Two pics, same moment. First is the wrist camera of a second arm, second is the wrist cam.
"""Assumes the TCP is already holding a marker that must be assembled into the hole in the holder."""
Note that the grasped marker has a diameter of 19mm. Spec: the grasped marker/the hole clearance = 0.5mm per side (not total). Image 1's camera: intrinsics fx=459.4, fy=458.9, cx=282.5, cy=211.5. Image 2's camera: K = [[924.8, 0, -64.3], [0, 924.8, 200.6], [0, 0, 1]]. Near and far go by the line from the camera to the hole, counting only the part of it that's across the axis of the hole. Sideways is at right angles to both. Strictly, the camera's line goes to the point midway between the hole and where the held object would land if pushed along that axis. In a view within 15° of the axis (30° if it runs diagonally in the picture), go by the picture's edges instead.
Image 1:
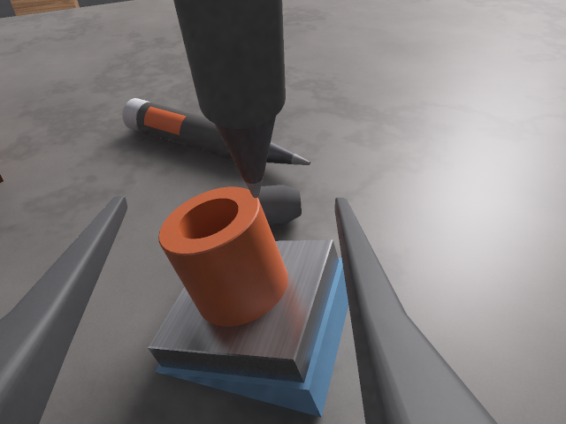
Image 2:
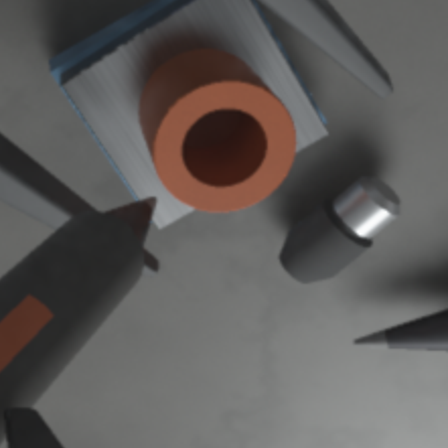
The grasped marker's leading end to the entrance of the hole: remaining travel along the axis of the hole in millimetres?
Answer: 8 mm
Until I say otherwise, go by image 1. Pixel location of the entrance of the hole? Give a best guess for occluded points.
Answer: (208,217)
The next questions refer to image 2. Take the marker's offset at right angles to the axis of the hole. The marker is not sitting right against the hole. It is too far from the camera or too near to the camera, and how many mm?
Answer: Too far from the camera, by 2 mm.
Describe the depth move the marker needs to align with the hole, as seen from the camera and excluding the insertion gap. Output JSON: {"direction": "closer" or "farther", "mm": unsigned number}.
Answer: {"direction": "closer", "mm": 2}
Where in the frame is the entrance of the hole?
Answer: (224,148)
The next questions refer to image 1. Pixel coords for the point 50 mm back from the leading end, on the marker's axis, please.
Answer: (234,42)
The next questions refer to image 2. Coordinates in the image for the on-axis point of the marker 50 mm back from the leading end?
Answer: (73,280)
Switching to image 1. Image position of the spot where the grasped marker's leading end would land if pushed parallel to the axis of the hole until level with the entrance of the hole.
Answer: (264,216)
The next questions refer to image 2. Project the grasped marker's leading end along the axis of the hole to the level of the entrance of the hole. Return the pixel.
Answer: (149,187)
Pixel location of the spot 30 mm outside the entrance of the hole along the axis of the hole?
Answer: (252,195)
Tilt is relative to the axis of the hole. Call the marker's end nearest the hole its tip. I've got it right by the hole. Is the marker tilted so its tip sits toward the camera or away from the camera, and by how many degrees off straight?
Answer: Tip away from the camera, 13°
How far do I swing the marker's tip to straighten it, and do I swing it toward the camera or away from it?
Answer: 13°, toward the camera
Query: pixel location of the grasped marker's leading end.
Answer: (153,200)
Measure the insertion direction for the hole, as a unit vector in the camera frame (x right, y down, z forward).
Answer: [0.09, -0.38, 0.92]
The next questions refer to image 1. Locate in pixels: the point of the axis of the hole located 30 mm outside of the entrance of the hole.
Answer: (167,133)
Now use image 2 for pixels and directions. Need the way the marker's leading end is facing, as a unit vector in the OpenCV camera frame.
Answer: [0.50, -0.31, 0.81]
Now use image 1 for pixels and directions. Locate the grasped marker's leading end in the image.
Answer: (255,195)
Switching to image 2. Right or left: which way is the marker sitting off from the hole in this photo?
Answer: left
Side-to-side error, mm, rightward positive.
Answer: -20 mm
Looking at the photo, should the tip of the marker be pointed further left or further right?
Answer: It should be pointed further left.
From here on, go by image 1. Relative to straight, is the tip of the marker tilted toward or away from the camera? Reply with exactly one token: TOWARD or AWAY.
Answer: AWAY
